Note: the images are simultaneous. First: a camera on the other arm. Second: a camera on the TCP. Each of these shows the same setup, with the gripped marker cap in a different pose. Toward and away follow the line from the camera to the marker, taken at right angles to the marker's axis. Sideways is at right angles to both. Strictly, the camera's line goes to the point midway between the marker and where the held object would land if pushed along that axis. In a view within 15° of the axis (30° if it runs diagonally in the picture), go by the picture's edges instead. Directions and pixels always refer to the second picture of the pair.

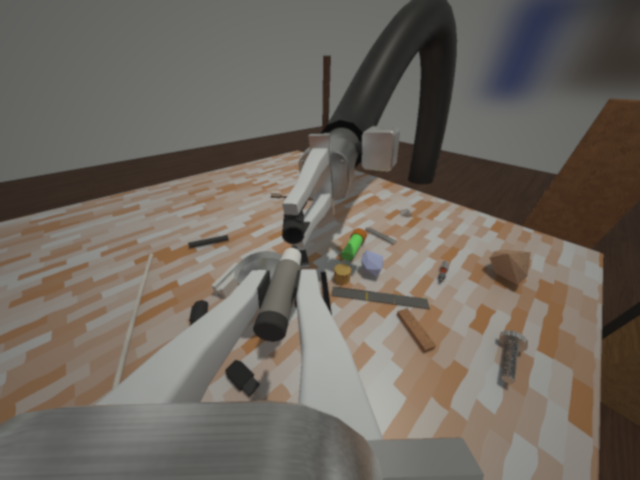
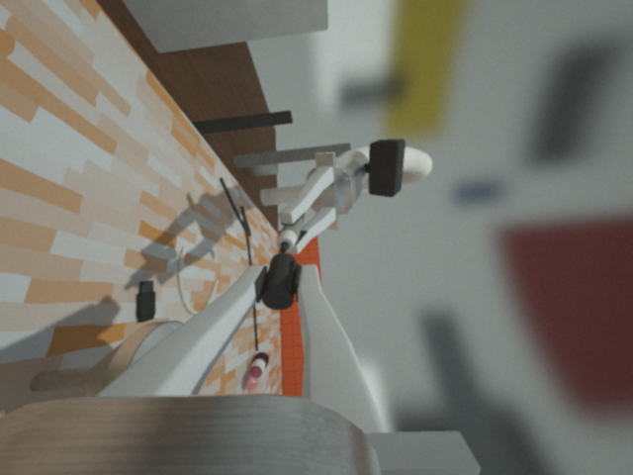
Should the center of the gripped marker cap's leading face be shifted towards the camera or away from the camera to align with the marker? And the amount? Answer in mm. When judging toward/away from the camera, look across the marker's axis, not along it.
Towards, 1.3 mm
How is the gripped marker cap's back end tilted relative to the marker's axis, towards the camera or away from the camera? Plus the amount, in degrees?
Away, 7 degrees
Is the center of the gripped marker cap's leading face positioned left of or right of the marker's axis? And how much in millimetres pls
Right, 3.7 mm
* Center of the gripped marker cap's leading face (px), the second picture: (284, 263)
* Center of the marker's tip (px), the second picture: (282, 250)

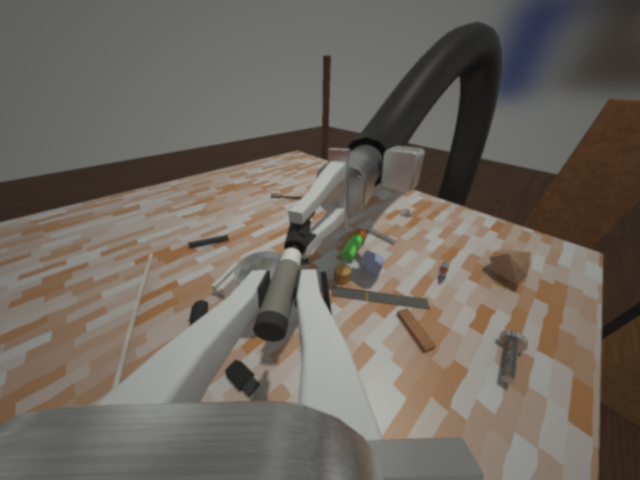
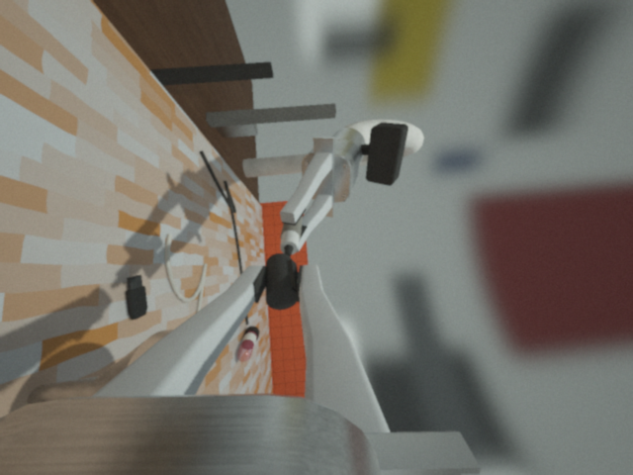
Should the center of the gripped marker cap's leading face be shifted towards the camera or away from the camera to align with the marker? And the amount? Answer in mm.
Towards, 2.2 mm
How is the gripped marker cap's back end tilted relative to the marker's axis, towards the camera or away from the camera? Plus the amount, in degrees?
Towards, 3 degrees
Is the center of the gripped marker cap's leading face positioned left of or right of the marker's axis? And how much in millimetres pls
Left, 4.4 mm
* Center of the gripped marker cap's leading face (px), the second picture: (279, 263)
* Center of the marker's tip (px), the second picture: (287, 255)

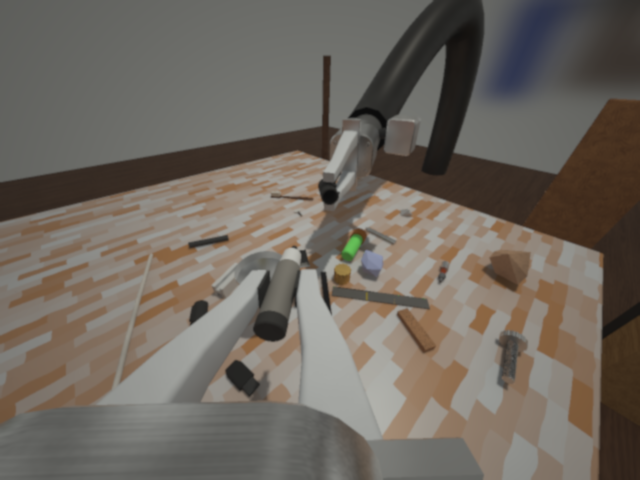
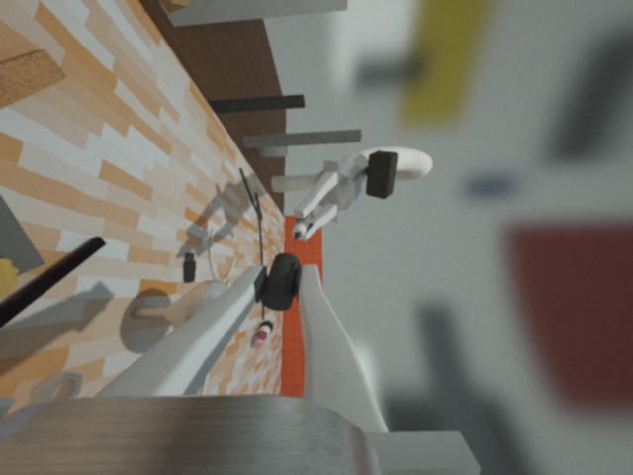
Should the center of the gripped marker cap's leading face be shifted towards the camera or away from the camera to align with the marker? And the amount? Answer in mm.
Away, 23.7 mm
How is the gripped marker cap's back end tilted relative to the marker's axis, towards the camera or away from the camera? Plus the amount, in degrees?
Away, 10 degrees
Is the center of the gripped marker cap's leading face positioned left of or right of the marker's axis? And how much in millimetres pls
0.0 mm
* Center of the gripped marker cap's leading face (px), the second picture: (286, 261)
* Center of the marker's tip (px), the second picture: (295, 238)
